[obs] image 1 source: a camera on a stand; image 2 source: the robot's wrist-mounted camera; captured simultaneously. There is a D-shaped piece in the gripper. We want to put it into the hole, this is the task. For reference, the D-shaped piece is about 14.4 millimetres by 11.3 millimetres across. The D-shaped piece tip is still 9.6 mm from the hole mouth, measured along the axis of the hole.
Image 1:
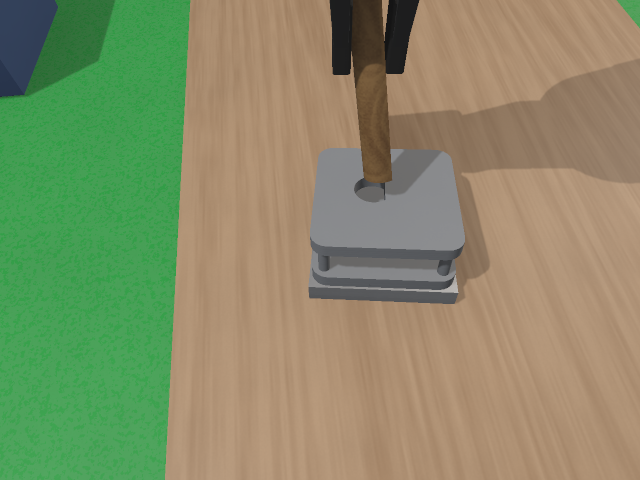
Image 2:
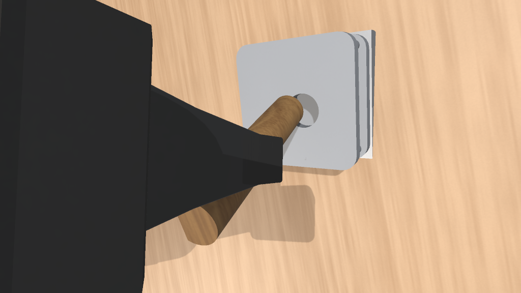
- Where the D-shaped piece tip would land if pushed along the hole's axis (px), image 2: (297, 107)
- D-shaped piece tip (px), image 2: (288, 110)
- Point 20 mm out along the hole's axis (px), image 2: (283, 117)
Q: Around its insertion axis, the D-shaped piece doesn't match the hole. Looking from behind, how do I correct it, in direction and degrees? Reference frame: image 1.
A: Clockwise by 3°
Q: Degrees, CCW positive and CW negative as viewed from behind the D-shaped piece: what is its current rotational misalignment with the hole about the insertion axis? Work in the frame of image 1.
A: 3°
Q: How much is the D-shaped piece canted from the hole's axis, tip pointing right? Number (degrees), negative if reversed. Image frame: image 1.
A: 8
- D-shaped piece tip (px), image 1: (381, 174)
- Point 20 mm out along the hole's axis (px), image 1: (375, 151)
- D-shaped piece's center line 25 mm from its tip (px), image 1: (376, 116)
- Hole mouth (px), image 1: (373, 189)
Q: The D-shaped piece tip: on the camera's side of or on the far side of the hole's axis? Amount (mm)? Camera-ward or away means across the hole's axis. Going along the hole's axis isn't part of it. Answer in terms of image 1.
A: 1 mm to the camera's side
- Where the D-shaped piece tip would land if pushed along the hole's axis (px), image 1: (379, 191)
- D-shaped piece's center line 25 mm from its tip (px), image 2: (268, 133)
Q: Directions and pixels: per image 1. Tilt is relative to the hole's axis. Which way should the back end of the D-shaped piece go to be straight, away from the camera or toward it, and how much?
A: Toward the camera, 13 degrees.
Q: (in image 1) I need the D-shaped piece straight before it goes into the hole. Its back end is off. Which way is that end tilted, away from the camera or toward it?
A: Away from the camera.
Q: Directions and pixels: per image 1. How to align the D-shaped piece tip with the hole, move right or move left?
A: Left
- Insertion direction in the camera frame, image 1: [0.03, 0.66, 0.75]
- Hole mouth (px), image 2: (302, 110)
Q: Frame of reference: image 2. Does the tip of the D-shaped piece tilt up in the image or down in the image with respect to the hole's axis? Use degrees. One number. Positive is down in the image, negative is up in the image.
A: -15
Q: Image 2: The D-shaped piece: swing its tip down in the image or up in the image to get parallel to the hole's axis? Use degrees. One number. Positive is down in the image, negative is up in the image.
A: 15
